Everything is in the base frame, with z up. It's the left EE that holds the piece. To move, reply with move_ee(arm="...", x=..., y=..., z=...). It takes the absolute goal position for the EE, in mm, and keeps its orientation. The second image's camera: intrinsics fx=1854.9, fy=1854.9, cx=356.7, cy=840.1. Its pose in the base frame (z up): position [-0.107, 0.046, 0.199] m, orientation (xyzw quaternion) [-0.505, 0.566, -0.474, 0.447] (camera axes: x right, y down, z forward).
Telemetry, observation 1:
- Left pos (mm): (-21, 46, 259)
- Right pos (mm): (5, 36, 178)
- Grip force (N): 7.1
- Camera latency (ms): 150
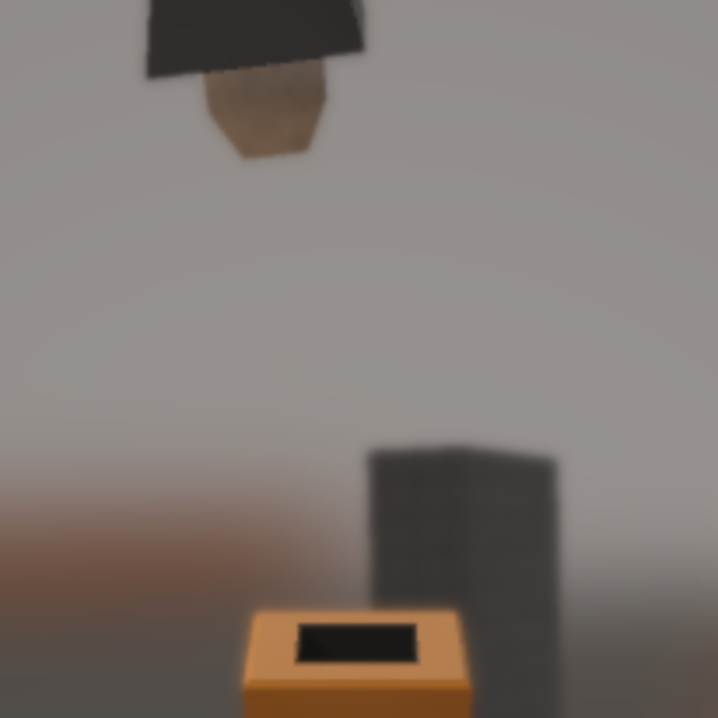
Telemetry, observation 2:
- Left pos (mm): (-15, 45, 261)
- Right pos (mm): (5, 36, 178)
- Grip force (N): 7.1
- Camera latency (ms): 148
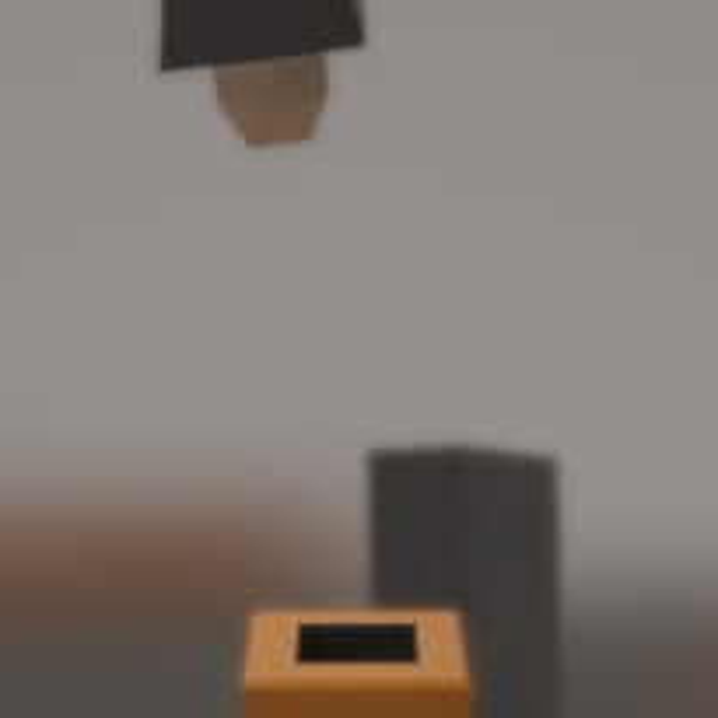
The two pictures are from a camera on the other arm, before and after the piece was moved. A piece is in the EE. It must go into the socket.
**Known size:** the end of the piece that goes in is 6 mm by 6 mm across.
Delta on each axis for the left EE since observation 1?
(6, -1, 2)
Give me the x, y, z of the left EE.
(-15, 45, 261)
